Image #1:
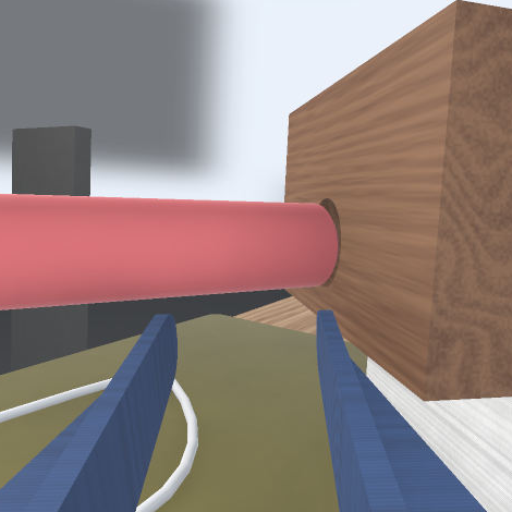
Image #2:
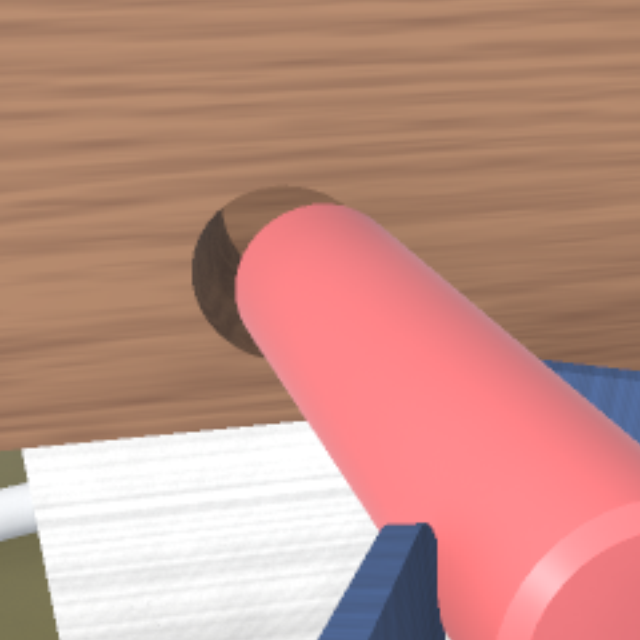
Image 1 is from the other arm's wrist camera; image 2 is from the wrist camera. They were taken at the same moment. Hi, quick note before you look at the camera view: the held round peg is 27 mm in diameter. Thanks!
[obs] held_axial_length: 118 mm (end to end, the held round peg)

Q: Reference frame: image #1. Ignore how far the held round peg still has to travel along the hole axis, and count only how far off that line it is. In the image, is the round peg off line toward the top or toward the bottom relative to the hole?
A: Toward the bottom
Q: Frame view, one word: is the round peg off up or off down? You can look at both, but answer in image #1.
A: down
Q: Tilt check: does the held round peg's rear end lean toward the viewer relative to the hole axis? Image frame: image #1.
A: yes
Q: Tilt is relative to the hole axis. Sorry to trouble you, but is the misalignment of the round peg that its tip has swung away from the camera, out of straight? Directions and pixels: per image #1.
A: Yes
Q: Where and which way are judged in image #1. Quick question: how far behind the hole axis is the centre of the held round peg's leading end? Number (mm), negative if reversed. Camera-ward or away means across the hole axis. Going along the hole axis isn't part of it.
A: -5
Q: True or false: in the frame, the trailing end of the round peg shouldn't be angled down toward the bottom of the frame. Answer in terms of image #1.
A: True
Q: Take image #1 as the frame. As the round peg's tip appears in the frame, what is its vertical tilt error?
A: Tip tilted up
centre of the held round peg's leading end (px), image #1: x=317, y=244
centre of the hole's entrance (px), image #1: x=324, y=242
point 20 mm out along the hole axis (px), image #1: x=267, y=240
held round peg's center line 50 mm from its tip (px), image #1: x=167, y=248
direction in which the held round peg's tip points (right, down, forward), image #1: [0.87, -0.01, 0.48]
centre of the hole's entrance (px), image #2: x=288, y=275
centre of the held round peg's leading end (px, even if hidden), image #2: x=318, y=282
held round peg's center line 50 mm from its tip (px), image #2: x=411, y=386
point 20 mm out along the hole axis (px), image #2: x=279, y=313
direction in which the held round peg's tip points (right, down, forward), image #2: [-0.47, -0.29, 0.84]
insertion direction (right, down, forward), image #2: [-0.20, -0.31, 0.93]
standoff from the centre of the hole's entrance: 4 mm
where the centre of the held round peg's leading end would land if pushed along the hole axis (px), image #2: x=319, y=274
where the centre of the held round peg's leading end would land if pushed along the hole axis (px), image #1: x=329, y=245
